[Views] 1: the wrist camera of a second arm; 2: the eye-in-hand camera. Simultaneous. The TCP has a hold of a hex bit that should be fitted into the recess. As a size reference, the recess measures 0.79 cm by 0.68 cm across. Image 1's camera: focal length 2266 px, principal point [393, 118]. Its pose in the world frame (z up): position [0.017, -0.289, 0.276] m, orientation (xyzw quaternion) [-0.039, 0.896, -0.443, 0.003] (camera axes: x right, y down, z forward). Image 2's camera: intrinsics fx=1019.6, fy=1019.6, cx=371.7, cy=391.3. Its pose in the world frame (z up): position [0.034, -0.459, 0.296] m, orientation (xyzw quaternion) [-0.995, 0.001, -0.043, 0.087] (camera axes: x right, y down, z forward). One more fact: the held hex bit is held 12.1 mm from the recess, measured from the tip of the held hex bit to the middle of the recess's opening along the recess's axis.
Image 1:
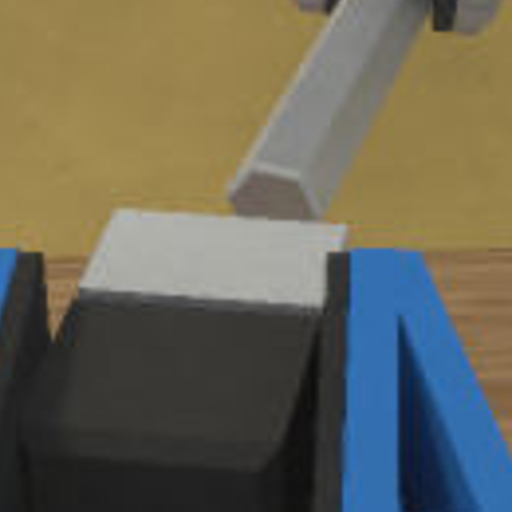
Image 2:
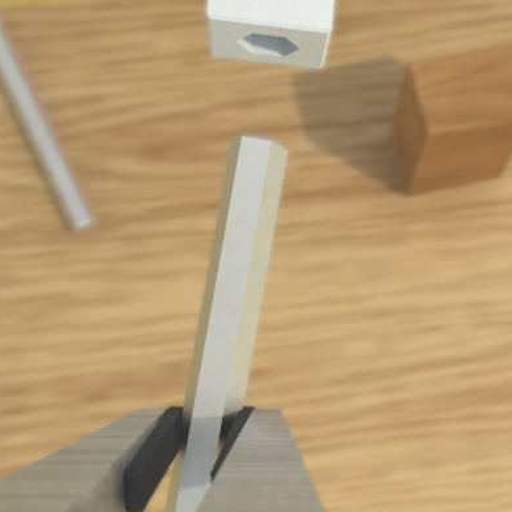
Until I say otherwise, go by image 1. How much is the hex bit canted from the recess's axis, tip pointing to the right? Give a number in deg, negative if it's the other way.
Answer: -5.2

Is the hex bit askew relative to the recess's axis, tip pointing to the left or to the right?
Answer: left

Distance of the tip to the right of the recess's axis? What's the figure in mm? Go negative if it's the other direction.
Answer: 0.0

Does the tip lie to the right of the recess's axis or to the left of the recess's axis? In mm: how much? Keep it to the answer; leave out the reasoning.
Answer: 0.0 mm

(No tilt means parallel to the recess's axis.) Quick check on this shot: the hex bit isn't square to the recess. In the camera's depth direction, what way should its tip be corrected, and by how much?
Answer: Toward the camera, 1.8°

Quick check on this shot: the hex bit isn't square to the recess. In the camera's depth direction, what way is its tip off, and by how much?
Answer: Away from the camera, 1.8°

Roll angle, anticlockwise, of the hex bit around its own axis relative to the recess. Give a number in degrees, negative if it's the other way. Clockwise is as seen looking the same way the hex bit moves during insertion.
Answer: 7.4
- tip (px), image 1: [272, 208]
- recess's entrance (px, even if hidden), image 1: [236, 305]
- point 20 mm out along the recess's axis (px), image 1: [291, 152]
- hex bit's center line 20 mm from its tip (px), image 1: [345, 76]
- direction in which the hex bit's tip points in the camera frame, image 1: [-0.23, 0.46, -0.86]
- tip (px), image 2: [260, 142]
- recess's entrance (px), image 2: [268, 45]
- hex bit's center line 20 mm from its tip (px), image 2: [231, 302]
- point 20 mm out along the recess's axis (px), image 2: [255, 206]
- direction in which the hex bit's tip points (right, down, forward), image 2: [0.17, -0.98, 0.04]
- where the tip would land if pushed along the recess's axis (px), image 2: [267, 45]
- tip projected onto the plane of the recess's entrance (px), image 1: [237, 304]
